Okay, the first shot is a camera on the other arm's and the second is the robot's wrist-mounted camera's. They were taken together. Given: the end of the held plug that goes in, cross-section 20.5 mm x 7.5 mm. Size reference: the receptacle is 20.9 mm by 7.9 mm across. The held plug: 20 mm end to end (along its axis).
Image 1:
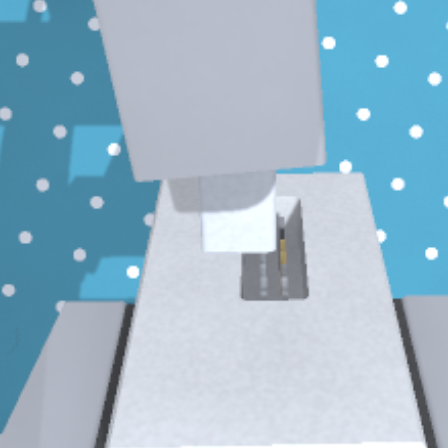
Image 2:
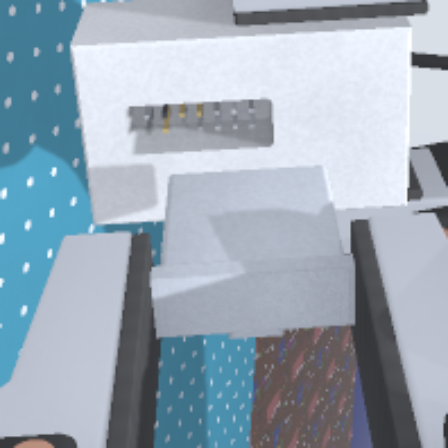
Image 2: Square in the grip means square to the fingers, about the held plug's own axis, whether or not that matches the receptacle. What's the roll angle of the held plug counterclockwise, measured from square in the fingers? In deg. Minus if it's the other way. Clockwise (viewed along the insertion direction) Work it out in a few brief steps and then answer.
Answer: Across its leading end, its midline runs from [170, 197] to [326, 188]
Square in the fingers, that would run from [170, 197] to [326, 188]
So it's rolled about 0°
Answer: 0
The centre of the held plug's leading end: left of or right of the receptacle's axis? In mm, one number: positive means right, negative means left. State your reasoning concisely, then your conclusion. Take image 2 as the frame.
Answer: Leading end at [248, 192], receptacle at [199, 127]
Gap along the axis ≈ 11.3 mm
Pushed straight in, it lands at [246, 146]
Its miss has a component of 46.1 px right
Scale that way ≈ 7.02 px/mm
Offset = 46.1 / 7.02 = 6.6 mm
Answer: 6.6
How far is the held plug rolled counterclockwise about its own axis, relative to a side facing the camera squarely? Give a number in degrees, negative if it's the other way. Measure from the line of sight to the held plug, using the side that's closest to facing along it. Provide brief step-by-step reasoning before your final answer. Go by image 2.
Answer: Across its leading end, its midline runs from [170, 197] to [326, 188]
Square to the camera, that would run from [170, 197] to [326, 188]
So it's rolled about 0°
Answer: 0
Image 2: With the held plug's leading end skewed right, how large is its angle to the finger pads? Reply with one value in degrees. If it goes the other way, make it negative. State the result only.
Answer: 0
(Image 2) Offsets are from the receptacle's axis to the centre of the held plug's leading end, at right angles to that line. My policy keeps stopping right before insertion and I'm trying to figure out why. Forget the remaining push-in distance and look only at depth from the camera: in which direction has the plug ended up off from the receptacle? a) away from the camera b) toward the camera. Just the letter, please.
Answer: a
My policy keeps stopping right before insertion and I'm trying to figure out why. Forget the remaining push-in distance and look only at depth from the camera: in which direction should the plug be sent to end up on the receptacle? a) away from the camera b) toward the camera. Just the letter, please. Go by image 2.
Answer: b
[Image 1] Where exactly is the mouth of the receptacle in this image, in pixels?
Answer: [273, 243]
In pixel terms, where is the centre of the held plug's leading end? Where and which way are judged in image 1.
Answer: [240, 197]
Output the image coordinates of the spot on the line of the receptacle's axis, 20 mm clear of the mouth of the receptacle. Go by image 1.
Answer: [272, 101]
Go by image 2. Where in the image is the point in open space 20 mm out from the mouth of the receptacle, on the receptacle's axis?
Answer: [196, 213]
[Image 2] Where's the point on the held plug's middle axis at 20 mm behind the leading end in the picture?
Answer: [254, 300]
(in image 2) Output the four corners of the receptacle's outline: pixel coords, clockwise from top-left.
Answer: [123, 107], [272, 98], [274, 146], [128, 155]
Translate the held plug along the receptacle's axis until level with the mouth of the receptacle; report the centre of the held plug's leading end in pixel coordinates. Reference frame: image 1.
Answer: [243, 277]
